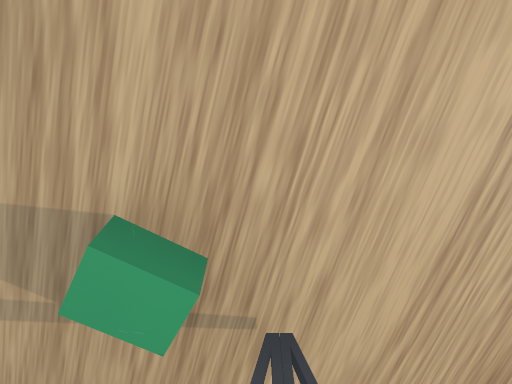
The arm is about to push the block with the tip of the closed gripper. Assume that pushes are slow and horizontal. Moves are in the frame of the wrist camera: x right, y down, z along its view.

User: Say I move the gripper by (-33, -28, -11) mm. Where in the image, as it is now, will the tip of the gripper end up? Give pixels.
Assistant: (181, 266)

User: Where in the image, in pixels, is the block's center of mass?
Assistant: (138, 284)

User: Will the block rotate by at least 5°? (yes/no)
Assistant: yes
